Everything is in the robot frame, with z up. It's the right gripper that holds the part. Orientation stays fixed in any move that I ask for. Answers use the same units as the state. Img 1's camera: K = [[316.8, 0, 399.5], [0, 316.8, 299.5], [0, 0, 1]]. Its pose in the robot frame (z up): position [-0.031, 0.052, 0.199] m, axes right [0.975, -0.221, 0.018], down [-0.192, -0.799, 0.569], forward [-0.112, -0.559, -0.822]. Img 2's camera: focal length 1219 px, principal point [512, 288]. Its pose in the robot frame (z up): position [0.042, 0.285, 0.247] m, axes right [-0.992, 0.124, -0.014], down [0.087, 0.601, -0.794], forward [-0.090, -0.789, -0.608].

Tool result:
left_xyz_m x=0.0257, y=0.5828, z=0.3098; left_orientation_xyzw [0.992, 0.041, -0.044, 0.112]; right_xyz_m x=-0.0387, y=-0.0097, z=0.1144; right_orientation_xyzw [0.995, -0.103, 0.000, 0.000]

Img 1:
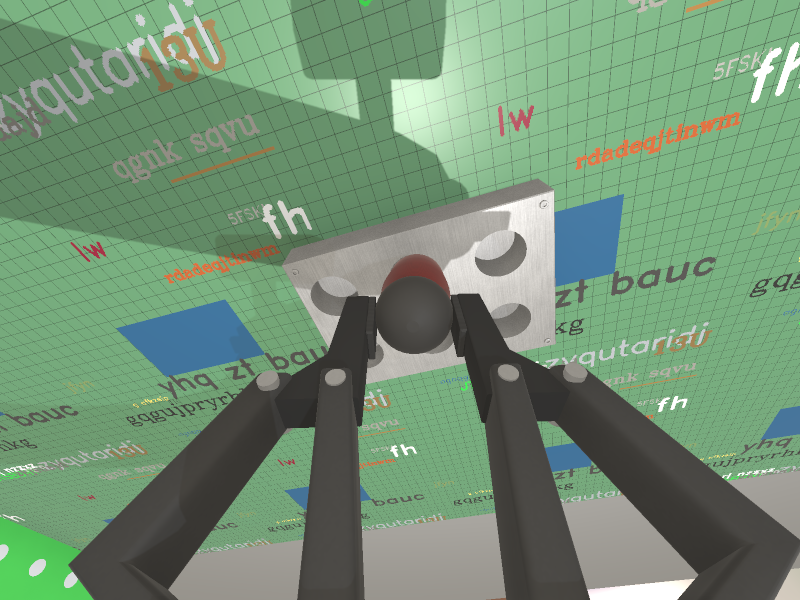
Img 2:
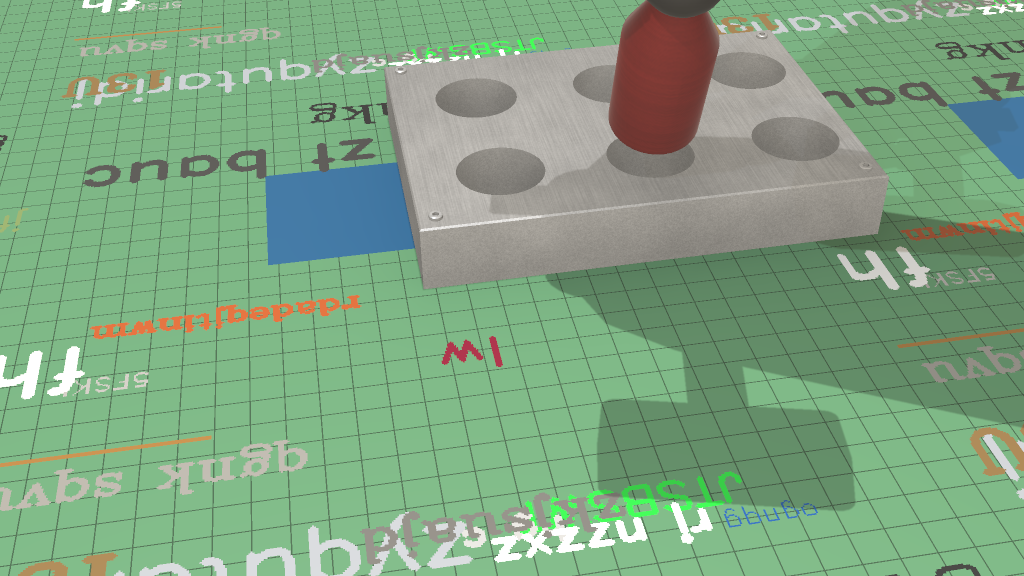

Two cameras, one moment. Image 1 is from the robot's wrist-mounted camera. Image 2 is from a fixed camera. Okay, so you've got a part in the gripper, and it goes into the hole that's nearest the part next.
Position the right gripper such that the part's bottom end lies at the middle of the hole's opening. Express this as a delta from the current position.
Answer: x=-0.0015, y=-0.0068, z=-0.0165
